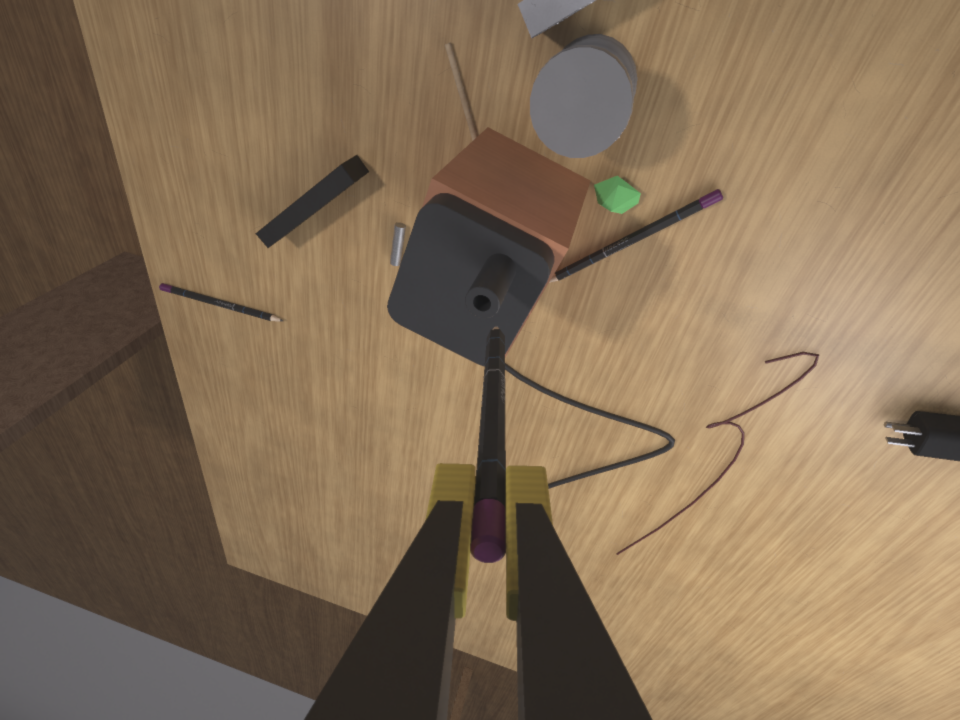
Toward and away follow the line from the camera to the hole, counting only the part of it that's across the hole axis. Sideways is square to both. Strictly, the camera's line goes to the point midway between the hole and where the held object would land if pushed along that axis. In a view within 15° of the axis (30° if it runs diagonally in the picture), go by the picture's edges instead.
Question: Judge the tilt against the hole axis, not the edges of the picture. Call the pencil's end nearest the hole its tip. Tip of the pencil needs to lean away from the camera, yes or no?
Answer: No
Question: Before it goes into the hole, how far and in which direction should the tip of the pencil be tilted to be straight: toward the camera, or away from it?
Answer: 17° toward the camera
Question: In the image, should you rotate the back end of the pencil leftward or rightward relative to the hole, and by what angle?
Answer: Leftward, 7°
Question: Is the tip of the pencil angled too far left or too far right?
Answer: Too far left
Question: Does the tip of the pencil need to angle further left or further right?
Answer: Further right
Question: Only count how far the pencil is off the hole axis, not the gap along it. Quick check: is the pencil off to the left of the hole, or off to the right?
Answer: It's off to the right.
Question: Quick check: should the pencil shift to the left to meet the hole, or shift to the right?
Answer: It should shift to the left.
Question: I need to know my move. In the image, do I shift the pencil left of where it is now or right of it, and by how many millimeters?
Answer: Left of it, 11.0 mm
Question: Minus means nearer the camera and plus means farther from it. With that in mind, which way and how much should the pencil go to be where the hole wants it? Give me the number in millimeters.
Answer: -0.9 mm
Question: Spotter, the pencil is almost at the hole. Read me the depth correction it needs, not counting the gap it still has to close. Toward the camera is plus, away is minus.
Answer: +0.9 mm
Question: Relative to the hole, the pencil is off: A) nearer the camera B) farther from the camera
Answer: B
